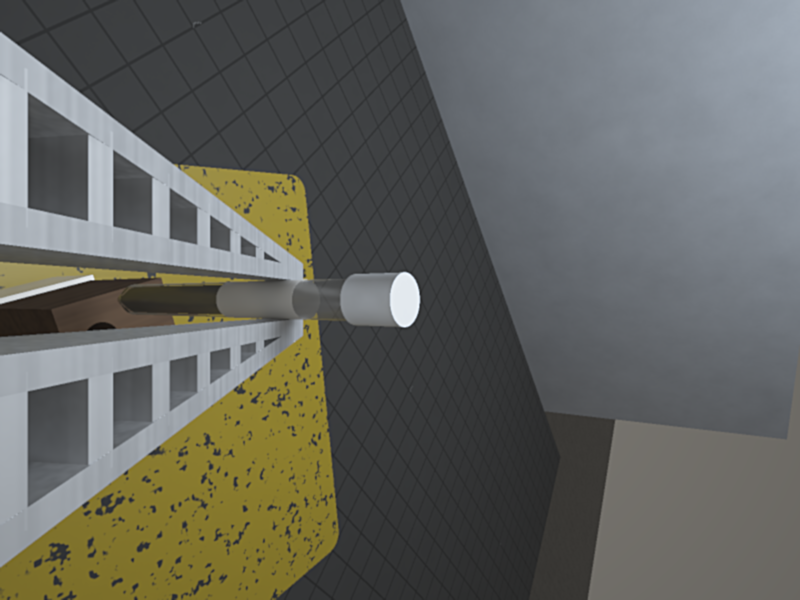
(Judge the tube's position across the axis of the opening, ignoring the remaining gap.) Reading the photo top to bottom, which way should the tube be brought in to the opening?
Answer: Toward the bottom
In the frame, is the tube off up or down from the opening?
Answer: up
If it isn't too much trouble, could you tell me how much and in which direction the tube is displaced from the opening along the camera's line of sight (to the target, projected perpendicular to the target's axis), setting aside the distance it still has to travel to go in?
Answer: 2 mm toward the camera
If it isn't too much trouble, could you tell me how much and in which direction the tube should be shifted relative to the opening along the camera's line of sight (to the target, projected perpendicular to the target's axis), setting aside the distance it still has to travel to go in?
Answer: 2 mm away from the camera
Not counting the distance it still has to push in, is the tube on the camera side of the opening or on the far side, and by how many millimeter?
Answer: On the camera side, 2 mm.
